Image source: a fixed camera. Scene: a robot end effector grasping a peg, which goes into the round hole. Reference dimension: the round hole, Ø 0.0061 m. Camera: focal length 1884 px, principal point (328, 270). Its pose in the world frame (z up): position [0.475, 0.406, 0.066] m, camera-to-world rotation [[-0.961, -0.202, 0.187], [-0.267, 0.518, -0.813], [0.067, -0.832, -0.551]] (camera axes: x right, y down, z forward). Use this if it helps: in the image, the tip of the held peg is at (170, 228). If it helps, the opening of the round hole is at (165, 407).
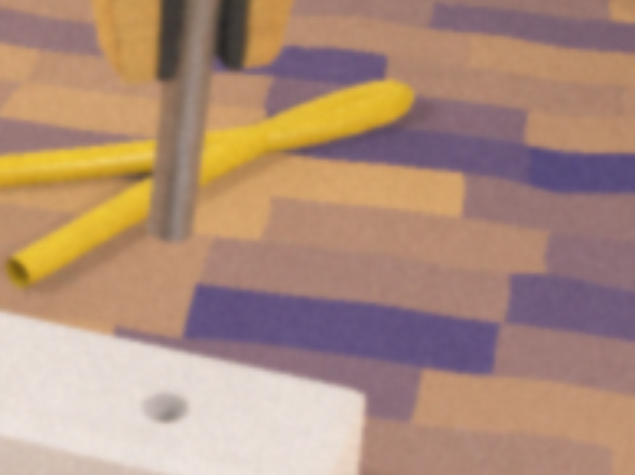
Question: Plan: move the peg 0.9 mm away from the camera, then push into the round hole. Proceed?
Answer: No. Swing the peg's top 4° left and 3° away from the camera, pivoting on its bottom. Then make that move, and push it straight in.
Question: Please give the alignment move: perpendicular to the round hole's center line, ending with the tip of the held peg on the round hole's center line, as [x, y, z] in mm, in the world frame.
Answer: [0.4, -0.9, 0.0]
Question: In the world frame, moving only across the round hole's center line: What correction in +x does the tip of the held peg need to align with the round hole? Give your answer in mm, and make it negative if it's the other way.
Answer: 0.4
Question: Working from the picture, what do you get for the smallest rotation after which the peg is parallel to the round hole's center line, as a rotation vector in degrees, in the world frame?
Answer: [2, 5, 0]
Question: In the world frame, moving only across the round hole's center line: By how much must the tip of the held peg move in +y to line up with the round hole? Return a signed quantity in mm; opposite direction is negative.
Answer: -0.9
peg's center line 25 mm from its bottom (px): (191, 43)
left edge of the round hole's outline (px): (141, 406)
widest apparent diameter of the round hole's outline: 49 px
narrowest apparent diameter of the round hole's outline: 30 px
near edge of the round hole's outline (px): (165, 422)
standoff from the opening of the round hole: 27.1 mm
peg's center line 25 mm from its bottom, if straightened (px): (174, 36)
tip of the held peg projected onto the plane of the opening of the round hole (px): (165, 411)
